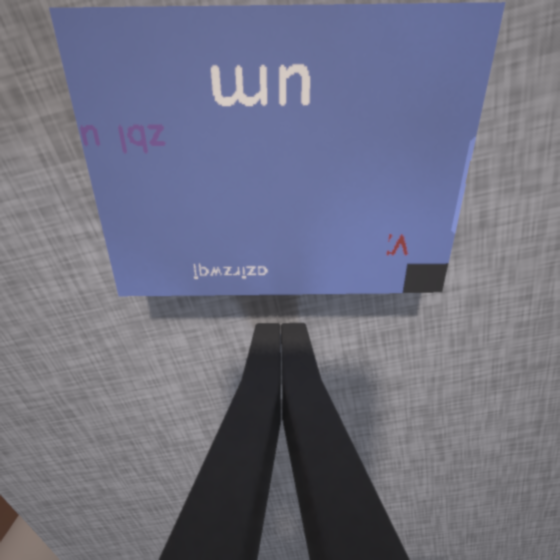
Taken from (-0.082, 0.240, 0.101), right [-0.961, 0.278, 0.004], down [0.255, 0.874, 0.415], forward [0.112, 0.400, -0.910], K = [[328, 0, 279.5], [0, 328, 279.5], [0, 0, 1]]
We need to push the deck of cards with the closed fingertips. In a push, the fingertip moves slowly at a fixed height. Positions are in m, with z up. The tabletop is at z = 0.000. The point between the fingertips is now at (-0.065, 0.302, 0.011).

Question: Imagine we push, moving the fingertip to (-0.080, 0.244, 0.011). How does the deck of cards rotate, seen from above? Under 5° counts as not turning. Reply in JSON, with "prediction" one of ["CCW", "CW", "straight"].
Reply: {"prediction": "straight"}

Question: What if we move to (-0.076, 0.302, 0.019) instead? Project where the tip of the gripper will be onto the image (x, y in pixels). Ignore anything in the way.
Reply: (315, 351)

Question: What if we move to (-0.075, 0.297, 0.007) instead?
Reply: (304, 318)

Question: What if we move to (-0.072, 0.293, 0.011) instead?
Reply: (295, 315)

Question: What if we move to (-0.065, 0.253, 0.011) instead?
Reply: (230, 199)
